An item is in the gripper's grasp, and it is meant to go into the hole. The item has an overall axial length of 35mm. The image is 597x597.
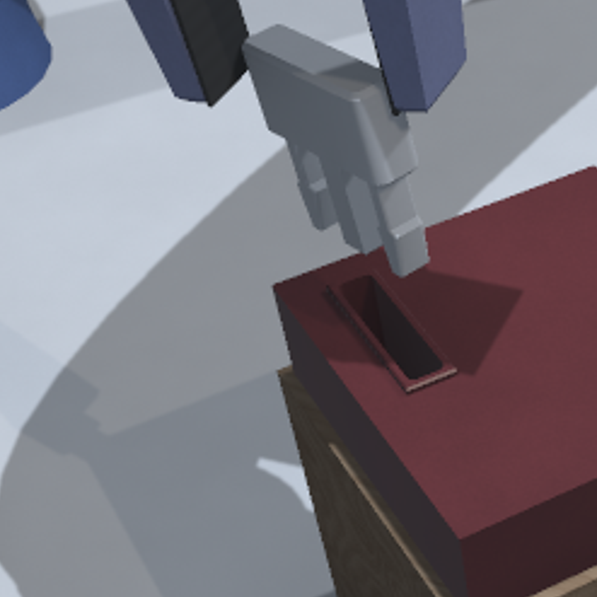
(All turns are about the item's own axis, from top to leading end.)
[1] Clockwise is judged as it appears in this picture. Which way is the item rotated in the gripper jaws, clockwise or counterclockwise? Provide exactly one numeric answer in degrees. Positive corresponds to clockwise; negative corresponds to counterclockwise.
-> +28.6

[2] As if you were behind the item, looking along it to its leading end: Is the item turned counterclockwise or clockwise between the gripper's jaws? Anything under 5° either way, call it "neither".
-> clockwise

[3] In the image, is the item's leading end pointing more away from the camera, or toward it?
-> away
